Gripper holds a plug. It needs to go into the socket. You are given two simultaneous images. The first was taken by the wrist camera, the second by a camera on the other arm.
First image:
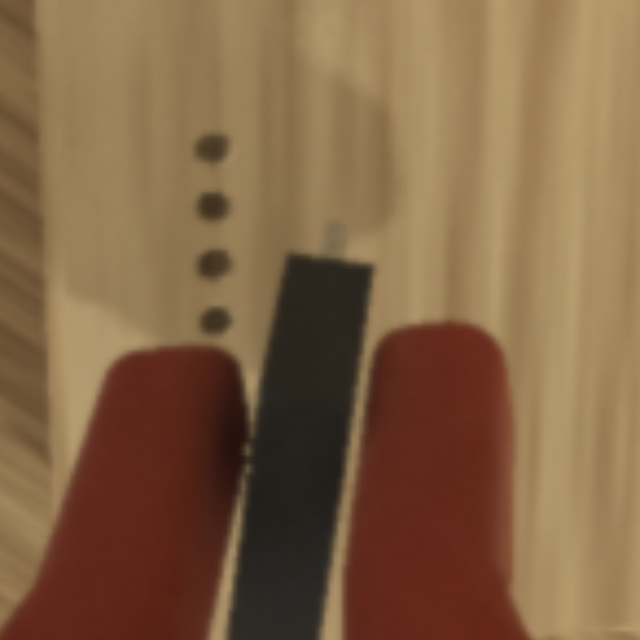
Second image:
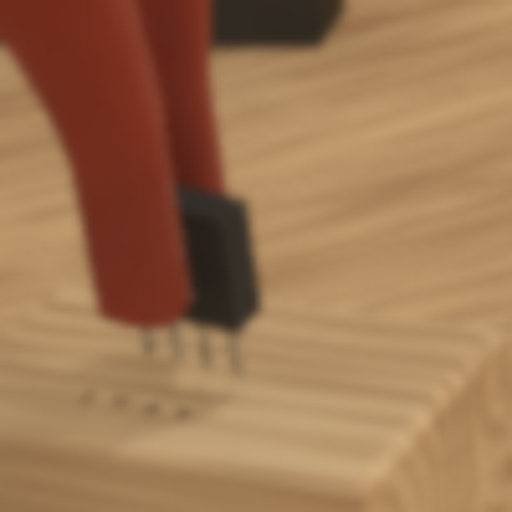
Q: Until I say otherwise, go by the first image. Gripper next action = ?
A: Swing the plug's tail end 10.8° right, pivoting on its tip. Twist it 6.6° counterclockwise, as seen from its tail end. Move the plug 5.3 mm left and 4.5 mm to the near side. Then push it straight in.
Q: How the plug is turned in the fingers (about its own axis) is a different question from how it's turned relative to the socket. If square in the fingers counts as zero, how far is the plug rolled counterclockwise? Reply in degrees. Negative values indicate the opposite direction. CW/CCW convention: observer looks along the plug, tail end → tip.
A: -14.9
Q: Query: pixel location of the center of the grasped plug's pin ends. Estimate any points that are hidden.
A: (325, 317)
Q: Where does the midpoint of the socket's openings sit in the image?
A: (214, 237)
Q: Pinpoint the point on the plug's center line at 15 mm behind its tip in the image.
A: (296, 486)
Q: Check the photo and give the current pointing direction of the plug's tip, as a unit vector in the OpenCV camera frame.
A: [0.02, -0.32, 0.95]
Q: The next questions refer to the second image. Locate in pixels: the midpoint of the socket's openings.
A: (135, 404)
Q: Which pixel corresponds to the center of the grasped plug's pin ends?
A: (193, 360)
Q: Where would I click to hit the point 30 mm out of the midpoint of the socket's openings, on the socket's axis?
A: (102, 107)
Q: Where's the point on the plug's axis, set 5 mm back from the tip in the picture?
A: (187, 318)
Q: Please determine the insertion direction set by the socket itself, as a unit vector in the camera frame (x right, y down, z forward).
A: [0.08, 0.81, 0.58]
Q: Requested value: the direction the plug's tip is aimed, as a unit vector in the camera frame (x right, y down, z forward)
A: [0.13, 0.69, 0.71]
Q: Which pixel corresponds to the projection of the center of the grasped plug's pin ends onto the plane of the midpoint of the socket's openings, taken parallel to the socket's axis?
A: (196, 384)
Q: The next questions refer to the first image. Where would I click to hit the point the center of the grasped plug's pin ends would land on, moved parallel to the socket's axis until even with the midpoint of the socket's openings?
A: (321, 294)
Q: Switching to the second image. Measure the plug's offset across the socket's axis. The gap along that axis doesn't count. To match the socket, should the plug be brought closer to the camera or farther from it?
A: Closer
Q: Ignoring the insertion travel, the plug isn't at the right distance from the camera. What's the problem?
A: It's too far from the camera.
